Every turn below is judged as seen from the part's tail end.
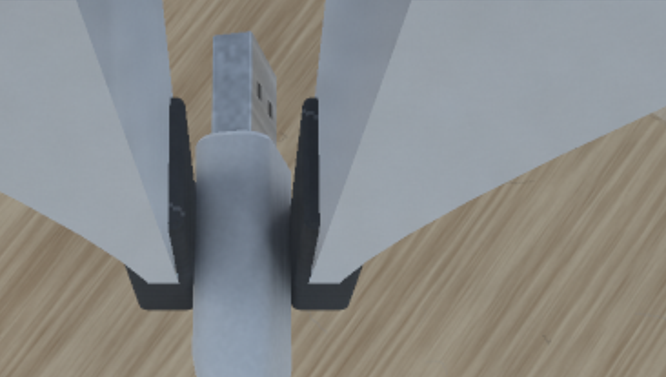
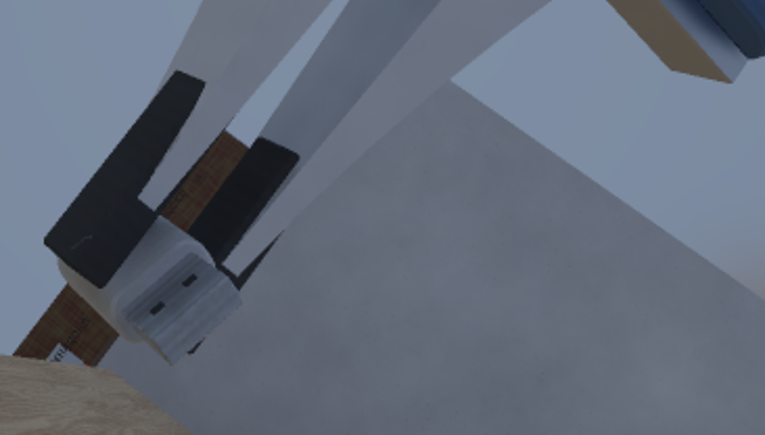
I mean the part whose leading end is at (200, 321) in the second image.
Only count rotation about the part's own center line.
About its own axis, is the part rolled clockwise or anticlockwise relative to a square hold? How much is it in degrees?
14.5° anticlockwise

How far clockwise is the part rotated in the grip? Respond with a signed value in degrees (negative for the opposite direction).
-14.5

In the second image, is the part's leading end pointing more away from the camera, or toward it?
Toward

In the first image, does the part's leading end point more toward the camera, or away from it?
Away
